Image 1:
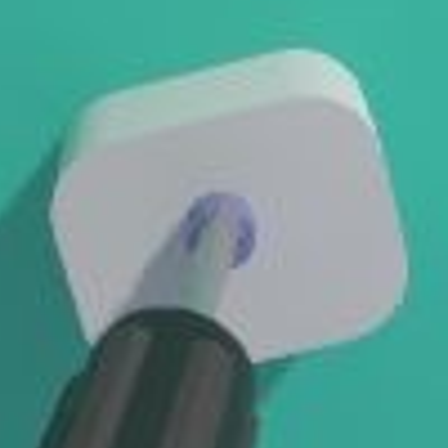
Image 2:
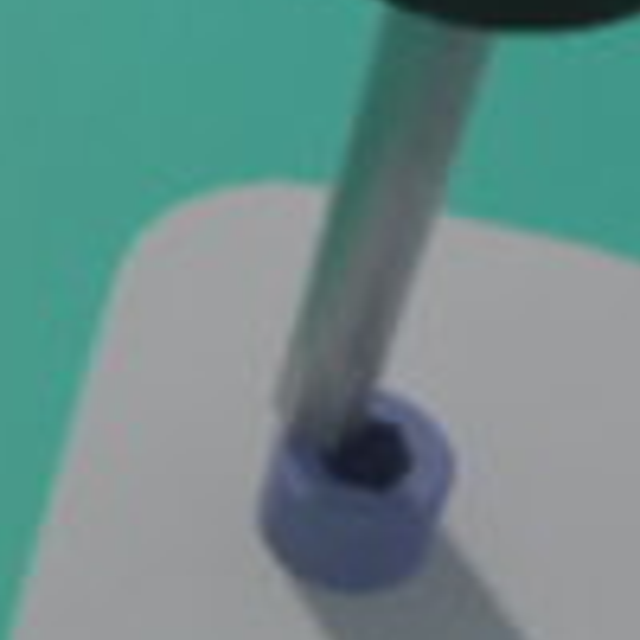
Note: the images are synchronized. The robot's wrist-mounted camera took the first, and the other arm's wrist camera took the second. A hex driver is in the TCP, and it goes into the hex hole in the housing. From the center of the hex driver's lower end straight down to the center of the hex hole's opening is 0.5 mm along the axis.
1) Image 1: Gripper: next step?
Tilt the hex driver's tail end 9° right and 3° toward the camera, pivoting on its tip. Shift the hex driver 0.8 mm left and 3.4 mm away from the camera. Then guide it straight in.
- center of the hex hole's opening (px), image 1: (221, 239)
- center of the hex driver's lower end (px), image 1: (225, 220)
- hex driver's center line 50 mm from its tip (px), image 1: (173, 376)
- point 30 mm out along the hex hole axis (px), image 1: (225, 318)
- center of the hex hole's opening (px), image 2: (364, 451)
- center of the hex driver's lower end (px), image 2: (317, 415)
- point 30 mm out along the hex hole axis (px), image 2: (471, 91)
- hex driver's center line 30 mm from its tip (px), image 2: (407, 124)
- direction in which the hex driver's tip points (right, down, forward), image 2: [-0.03, 0.52, 0.85]
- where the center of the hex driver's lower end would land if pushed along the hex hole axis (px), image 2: (316, 421)
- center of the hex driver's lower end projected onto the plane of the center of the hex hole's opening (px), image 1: (224, 219)
